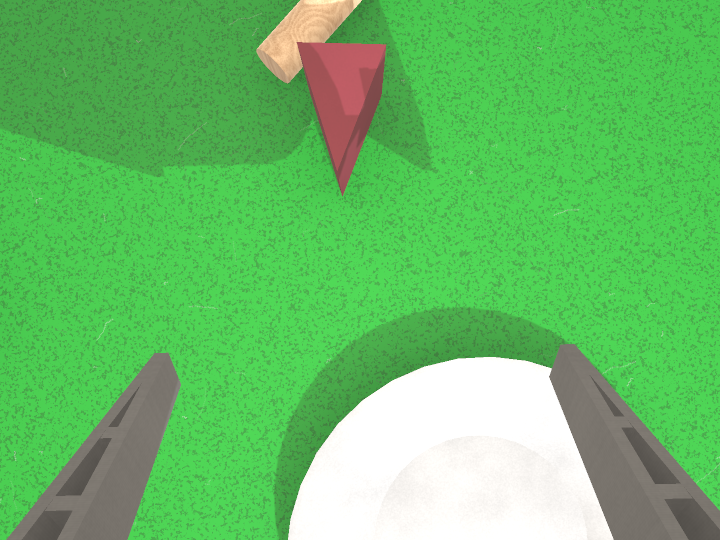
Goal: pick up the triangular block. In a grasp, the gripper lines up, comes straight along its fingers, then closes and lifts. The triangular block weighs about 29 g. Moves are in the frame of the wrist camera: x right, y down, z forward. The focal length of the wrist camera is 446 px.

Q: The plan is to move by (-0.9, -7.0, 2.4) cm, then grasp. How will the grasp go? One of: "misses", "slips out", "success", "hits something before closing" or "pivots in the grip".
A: misses
